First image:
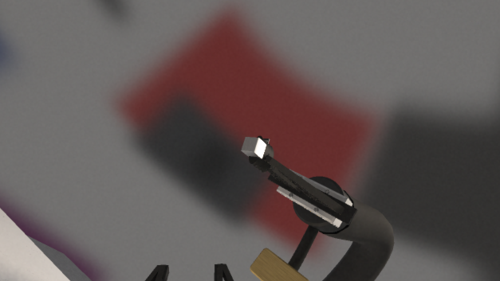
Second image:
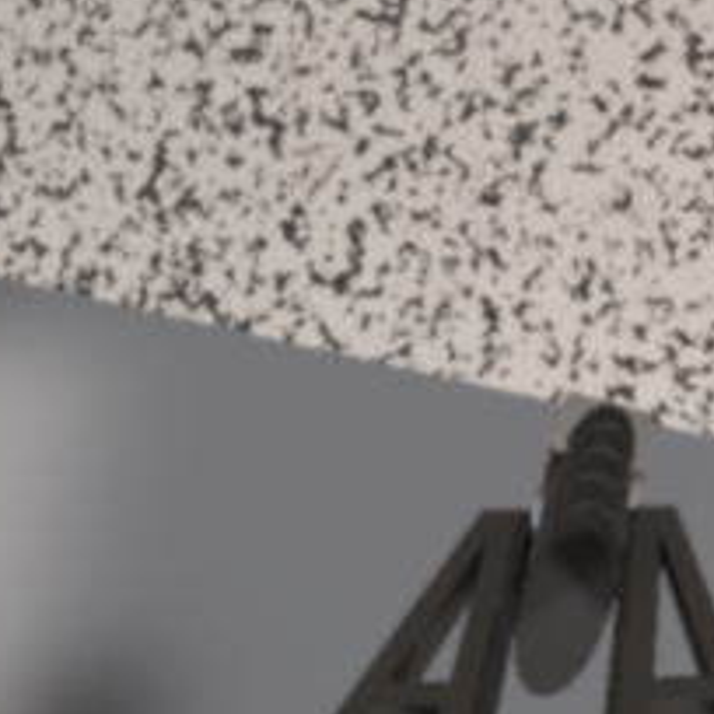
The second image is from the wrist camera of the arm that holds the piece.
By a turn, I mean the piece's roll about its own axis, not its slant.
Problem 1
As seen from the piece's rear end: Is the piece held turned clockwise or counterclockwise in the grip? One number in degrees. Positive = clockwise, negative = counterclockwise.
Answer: 17
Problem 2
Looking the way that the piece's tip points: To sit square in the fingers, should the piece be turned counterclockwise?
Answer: yes
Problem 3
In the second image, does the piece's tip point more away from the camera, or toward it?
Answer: away
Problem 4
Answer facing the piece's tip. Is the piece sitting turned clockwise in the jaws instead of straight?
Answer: no
